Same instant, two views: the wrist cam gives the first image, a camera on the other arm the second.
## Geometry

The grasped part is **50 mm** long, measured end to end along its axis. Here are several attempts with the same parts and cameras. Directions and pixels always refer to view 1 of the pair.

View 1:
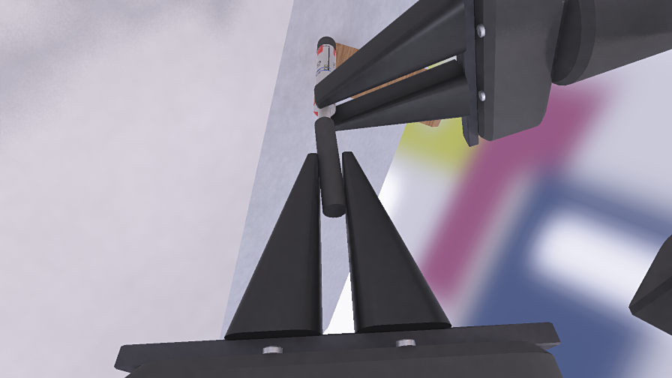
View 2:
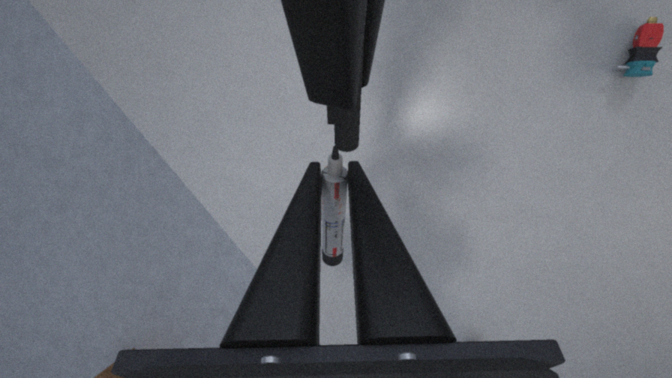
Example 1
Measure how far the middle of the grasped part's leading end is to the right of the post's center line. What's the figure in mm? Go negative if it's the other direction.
+0.2

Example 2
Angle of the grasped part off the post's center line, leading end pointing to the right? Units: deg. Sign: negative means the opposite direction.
-6

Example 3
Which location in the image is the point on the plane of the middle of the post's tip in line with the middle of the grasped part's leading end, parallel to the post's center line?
[324, 119]

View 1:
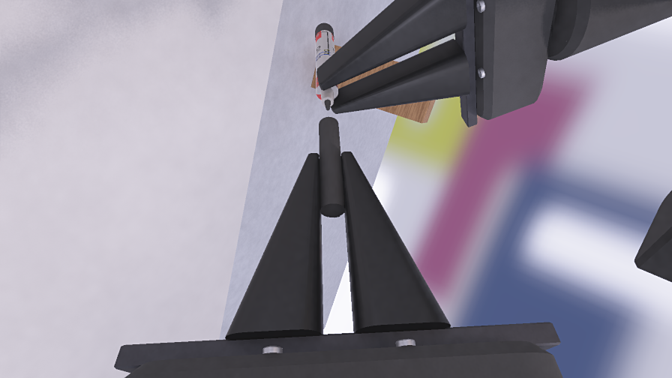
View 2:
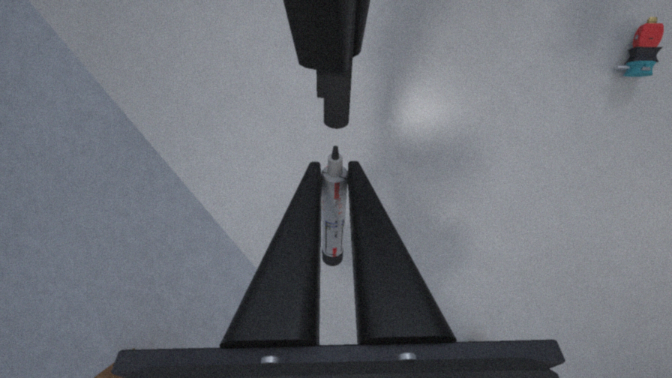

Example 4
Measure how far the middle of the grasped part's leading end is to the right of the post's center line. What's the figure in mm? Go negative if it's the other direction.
0.0

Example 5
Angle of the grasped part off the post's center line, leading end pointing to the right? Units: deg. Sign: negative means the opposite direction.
0

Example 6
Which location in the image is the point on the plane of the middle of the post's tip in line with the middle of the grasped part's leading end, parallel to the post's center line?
[327, 108]

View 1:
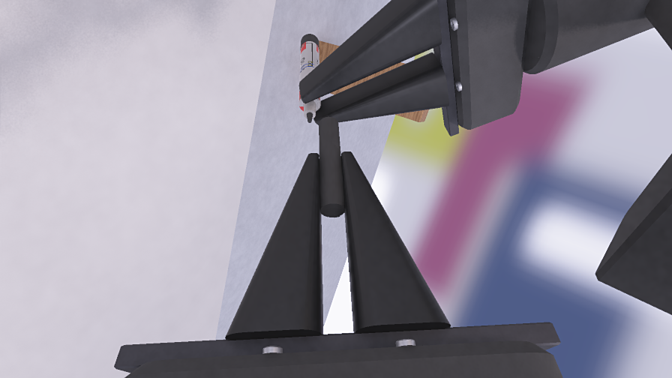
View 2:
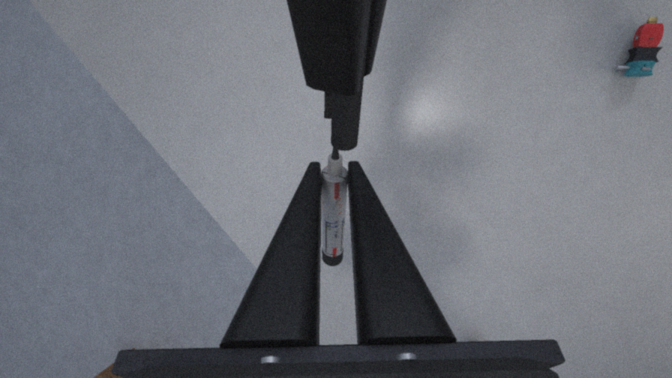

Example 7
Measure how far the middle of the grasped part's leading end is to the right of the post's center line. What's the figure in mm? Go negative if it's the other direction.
+9.3

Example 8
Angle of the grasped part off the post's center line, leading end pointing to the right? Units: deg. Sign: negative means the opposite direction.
0

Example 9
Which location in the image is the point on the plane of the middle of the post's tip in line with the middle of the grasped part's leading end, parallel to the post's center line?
[327, 110]

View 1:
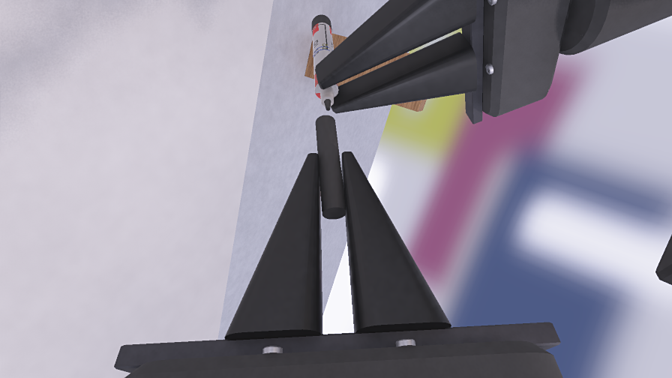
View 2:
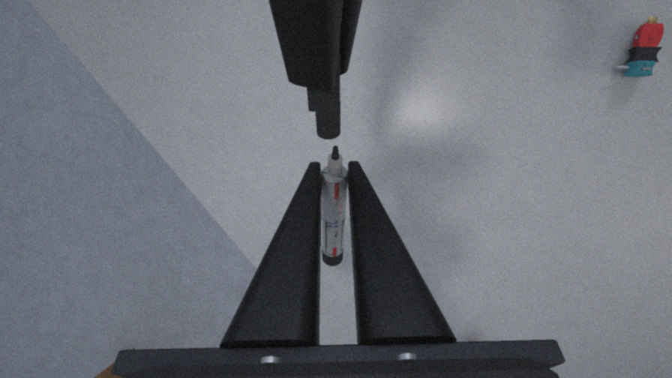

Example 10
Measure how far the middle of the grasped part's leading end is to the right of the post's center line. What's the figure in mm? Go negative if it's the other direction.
-1.8

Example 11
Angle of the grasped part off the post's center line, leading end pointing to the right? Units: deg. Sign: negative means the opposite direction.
-1

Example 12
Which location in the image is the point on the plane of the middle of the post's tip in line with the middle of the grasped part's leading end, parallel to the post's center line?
[324, 115]

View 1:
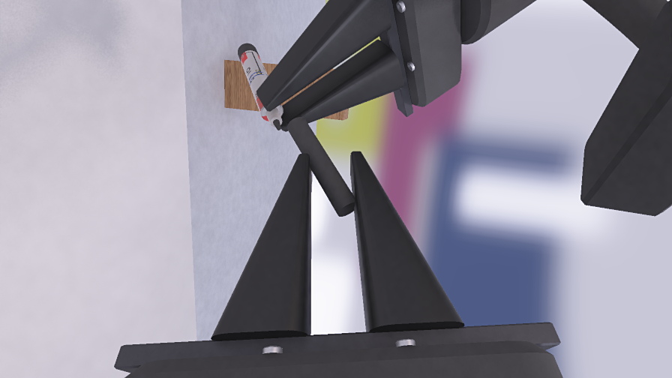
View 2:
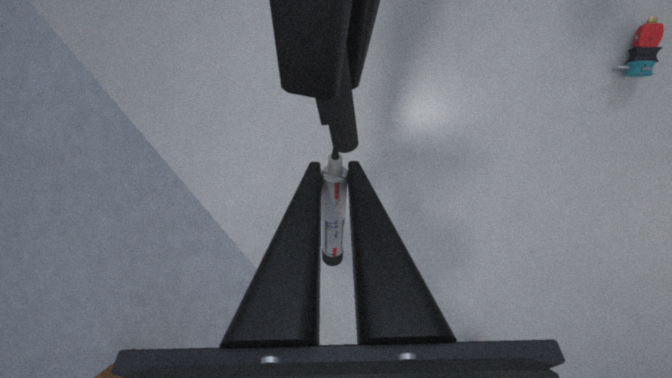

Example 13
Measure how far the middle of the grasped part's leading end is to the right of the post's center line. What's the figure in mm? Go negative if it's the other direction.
+8.4

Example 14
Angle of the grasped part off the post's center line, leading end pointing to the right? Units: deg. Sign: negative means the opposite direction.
-5

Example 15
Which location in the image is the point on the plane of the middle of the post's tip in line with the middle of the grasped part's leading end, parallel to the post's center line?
[291, 114]
